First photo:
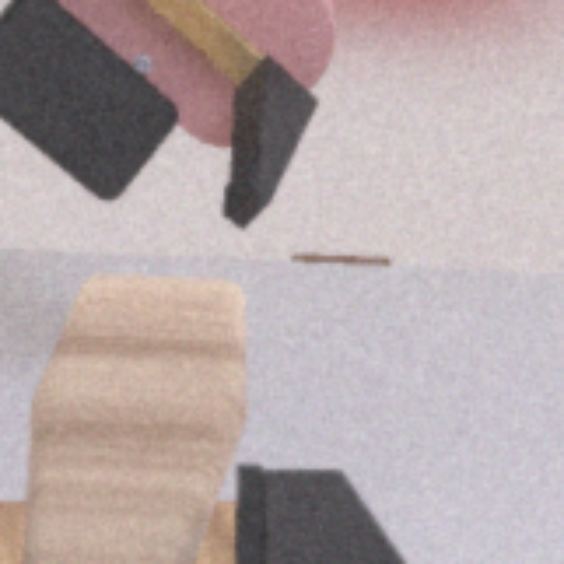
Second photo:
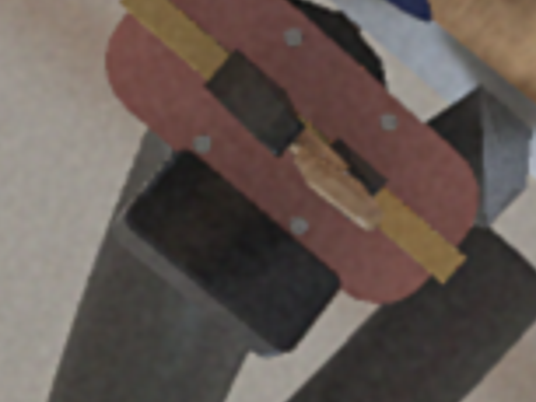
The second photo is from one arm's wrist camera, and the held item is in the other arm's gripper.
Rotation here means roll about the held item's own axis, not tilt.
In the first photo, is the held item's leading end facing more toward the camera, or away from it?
away

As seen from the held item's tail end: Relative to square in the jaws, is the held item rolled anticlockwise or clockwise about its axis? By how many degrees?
clockwise, 3°
